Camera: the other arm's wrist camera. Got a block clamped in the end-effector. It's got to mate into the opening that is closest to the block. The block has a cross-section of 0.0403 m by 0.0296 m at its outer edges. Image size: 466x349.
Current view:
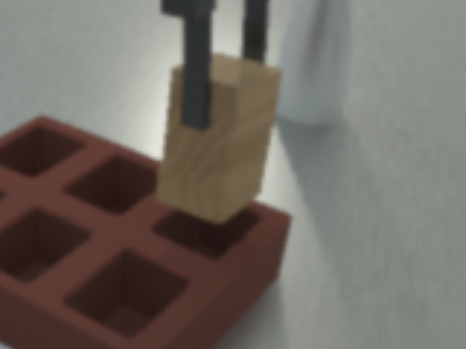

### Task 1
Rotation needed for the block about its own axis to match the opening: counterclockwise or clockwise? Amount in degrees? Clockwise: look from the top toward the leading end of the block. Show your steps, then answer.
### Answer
Across its leading end, its midline runs from (178, 184) to (242, 207)
Matched to the opening, that would run from (179, 184) to (242, 208)
So it's rolled about 1° counterclockwise
Answer: clockwise, 1°

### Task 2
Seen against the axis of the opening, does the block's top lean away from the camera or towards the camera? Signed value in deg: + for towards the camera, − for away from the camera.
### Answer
-8

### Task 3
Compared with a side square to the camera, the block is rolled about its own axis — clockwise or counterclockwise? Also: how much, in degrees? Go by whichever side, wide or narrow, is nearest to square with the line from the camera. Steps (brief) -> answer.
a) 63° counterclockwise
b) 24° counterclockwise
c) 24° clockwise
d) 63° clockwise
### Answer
Across its leading end, its midline runs from (178, 184) to (242, 207)
Square to the camera, that would run from (174, 190) to (246, 202)
So it's rolled about 24° clockwise
Answer: c
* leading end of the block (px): (210, 196)
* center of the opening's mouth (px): (209, 222)
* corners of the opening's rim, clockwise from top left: (150, 229), (202, 188), (264, 215), (216, 260)
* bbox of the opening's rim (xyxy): [150, 188, 264, 260]
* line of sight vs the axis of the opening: 56°
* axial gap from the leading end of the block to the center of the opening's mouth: 12.4 mm
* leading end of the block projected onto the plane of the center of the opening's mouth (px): (206, 220)
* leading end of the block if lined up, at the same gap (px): (212, 197)
